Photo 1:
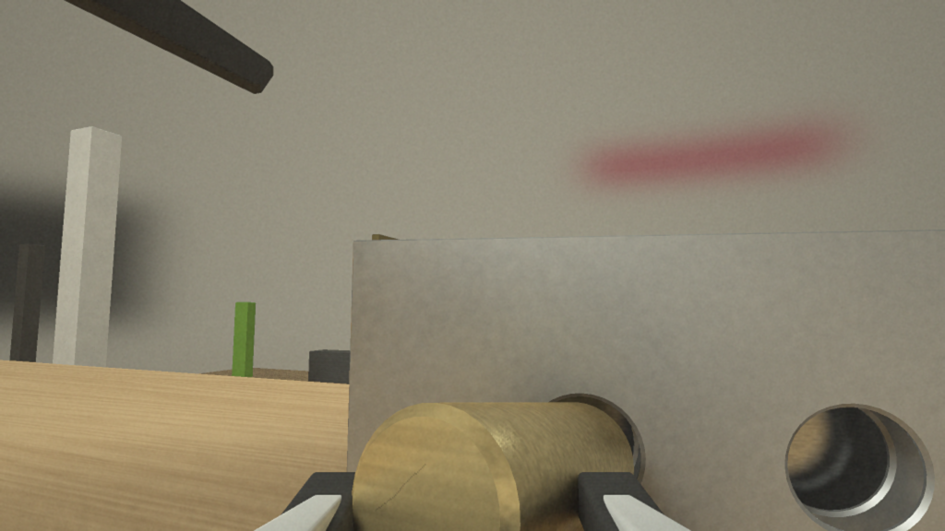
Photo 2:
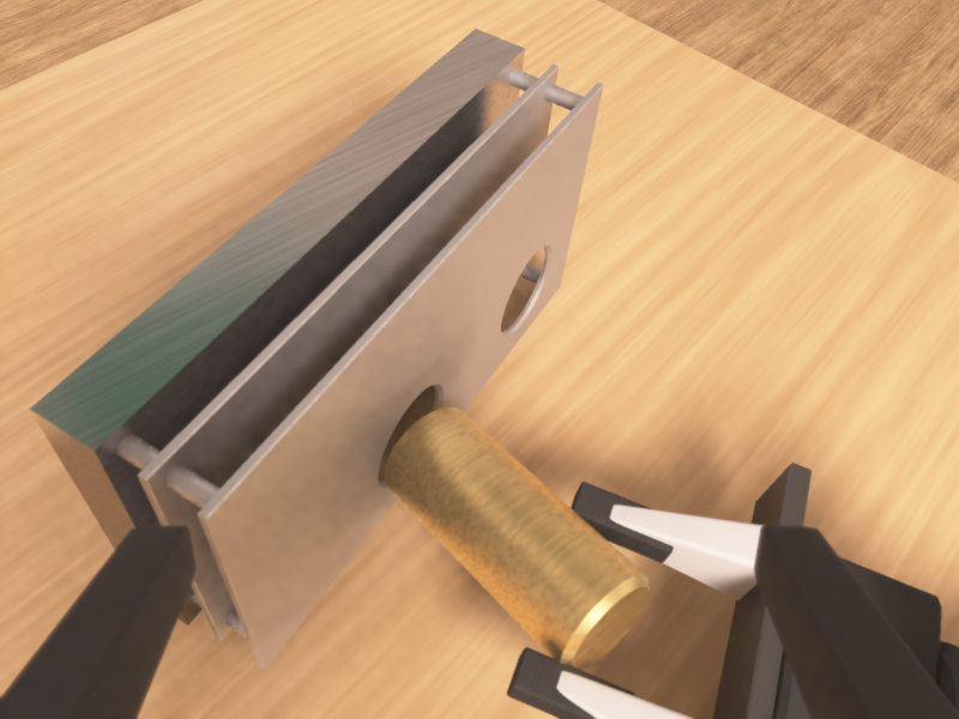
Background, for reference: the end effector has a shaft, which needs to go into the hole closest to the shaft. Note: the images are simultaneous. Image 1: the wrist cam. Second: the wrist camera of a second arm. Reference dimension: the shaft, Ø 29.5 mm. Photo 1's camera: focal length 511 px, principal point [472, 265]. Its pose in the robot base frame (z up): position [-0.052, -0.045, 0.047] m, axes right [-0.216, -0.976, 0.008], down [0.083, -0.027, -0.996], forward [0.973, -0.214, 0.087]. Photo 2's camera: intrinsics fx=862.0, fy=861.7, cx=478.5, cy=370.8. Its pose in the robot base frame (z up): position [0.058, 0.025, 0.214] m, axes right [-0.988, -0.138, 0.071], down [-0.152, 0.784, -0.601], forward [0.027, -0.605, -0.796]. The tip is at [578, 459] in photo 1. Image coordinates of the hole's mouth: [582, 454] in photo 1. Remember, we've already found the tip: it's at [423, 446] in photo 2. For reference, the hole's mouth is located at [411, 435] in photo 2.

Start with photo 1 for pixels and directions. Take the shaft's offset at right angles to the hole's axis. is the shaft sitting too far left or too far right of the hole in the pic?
too far left
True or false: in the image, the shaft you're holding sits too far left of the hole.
True
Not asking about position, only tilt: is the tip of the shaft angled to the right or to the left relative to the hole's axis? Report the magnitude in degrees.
right, 18 deg
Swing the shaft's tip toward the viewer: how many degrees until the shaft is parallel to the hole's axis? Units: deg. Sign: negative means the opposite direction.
10
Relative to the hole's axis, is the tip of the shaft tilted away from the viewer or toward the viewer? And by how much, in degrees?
away, 10 deg
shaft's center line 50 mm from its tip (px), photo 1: [491, 486]
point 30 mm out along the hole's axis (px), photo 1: [585, 493]
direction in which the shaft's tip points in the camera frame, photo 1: [0.49, 0.23, 0.84]
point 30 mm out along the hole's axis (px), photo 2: [503, 487]
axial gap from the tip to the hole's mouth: 5 mm
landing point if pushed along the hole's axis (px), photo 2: [409, 439]
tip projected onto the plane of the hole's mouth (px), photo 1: [578, 455]
